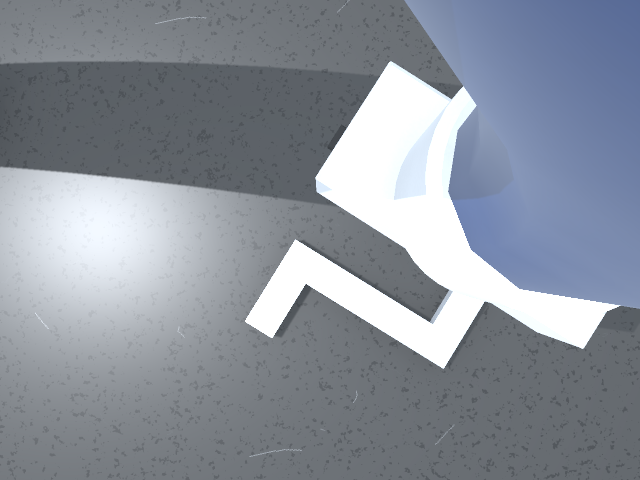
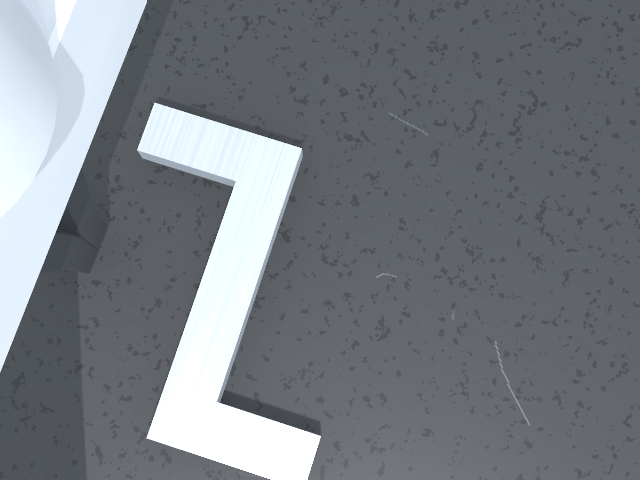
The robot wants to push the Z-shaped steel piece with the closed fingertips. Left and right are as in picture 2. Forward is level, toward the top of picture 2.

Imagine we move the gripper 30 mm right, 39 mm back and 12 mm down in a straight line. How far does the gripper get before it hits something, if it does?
About 22 mm
